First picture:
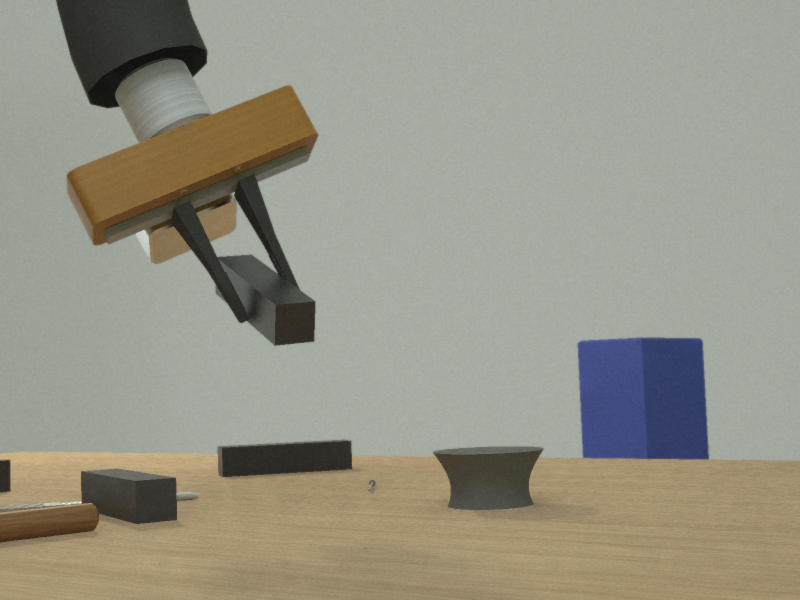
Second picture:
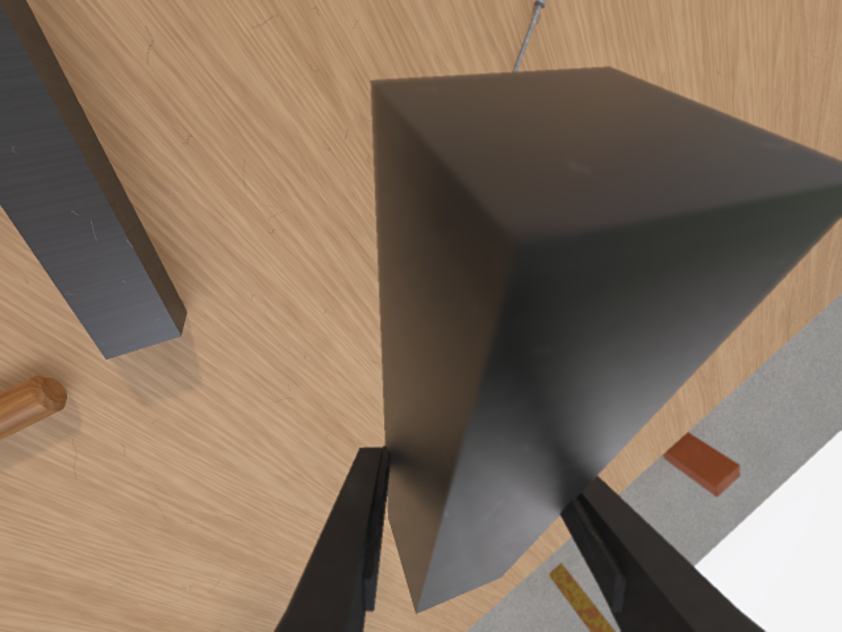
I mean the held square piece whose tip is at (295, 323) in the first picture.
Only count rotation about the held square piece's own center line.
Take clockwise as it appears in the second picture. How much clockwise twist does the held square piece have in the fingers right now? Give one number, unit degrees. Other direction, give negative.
-19
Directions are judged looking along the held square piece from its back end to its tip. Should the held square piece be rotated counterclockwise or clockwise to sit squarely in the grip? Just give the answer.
Clockwise
